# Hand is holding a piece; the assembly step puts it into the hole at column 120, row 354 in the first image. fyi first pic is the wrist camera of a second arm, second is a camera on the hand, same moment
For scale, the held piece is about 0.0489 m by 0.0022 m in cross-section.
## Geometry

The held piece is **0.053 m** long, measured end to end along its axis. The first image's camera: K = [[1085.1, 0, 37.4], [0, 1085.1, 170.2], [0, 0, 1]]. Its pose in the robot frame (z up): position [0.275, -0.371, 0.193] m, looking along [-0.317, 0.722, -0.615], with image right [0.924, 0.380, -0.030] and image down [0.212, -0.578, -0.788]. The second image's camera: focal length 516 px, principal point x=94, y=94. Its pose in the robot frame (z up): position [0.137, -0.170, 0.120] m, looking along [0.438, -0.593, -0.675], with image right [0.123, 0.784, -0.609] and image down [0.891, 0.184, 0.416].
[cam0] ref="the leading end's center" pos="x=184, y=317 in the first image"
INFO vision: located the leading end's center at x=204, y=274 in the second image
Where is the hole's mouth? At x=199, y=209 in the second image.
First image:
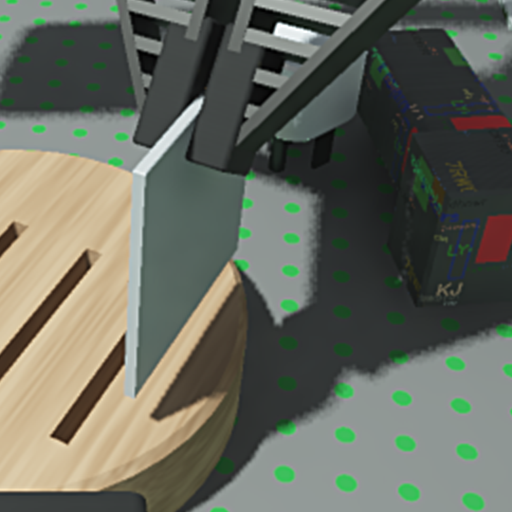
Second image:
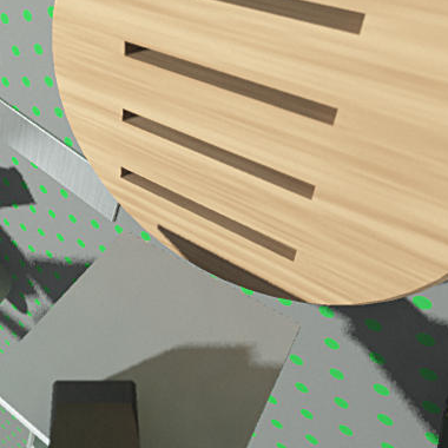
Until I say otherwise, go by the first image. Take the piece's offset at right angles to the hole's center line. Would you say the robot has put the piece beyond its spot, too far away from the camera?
Yes
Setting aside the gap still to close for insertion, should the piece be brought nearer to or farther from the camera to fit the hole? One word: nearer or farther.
nearer
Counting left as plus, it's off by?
-12.9 mm
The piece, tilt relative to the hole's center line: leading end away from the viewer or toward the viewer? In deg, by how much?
toward, 0.7 degrees
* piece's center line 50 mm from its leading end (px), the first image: x=201, y=113
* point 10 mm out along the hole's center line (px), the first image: x=120, y=320
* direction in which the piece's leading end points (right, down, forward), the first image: [0.02, 0.80, 0.61]
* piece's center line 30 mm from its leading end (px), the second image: x=141, y=366
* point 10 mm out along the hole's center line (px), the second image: x=180, y=232
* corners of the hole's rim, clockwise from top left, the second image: x=120, y=166, x=297, y=249, x=293, y=262, x=120, y=177
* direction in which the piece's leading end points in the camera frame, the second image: [0.60, -0.42, 0.68]
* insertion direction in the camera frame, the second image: [0.61, -0.42, 0.68]
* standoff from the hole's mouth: 9.6 mm
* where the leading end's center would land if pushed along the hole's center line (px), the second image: x=220, y=251
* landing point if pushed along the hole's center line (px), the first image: x=182, y=349
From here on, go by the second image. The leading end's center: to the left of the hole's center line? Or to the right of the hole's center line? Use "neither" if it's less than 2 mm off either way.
right
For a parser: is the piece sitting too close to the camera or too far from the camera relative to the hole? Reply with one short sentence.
It is too far from the camera.
